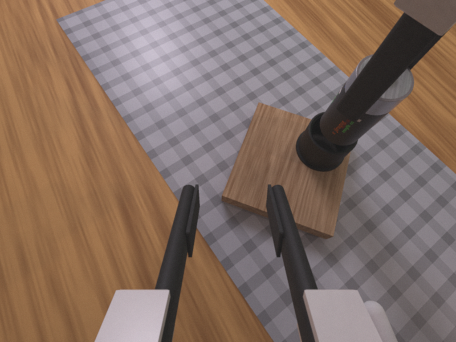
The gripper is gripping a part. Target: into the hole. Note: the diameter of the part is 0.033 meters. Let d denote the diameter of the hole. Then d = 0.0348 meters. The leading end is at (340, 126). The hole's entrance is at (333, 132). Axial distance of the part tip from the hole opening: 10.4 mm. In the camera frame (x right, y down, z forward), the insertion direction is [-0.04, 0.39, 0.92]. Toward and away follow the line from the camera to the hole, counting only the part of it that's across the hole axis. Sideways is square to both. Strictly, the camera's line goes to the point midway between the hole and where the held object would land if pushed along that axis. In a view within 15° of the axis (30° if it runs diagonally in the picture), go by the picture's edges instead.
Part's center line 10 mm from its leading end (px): (345, 120)
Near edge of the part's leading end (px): (328, 141)
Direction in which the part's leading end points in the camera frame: [-0.01, 0.31, 0.95]
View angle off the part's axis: 36°
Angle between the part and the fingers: 5°
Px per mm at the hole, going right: 1.2
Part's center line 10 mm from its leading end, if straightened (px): (346, 119)
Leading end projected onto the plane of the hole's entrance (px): (334, 133)
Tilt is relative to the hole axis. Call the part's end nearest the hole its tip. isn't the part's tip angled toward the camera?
no
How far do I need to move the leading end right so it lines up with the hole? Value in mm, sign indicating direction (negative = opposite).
-1.6
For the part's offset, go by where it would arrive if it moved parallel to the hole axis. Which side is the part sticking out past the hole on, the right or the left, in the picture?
right
